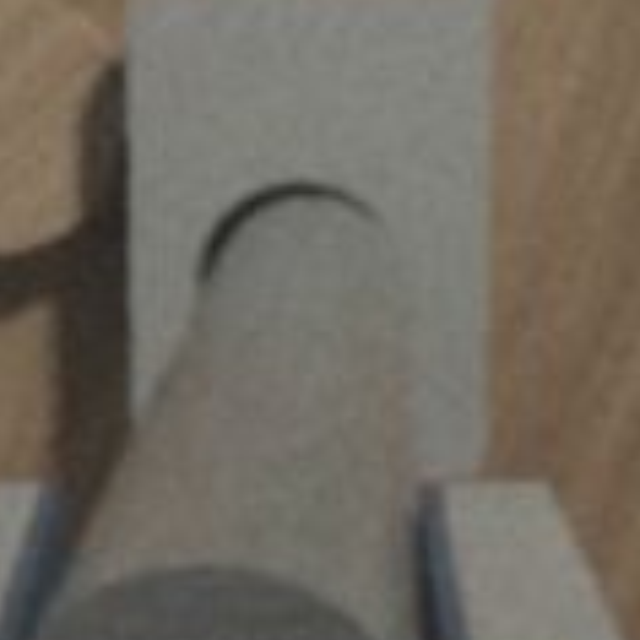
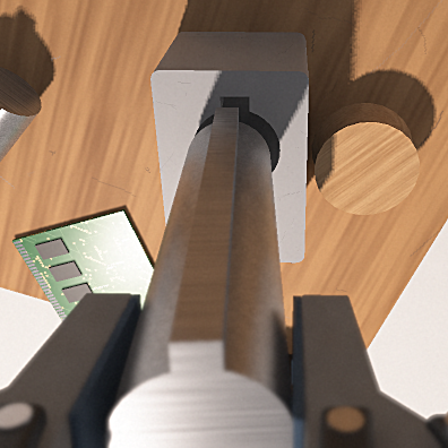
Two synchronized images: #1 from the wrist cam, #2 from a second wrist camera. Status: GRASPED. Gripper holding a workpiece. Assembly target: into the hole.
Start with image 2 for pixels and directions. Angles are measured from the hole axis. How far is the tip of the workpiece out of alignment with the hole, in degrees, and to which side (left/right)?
2 degrees, left
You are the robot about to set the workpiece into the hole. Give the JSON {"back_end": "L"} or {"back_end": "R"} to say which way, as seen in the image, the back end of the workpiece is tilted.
{"back_end": "R"}
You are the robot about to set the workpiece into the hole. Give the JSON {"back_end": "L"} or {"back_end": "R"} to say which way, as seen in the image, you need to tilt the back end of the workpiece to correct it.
{"back_end": "L"}
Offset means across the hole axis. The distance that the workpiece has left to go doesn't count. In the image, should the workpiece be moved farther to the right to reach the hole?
Yes
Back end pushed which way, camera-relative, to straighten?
Away from the camera.
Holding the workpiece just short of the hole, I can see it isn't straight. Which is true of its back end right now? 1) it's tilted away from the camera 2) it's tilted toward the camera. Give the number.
2
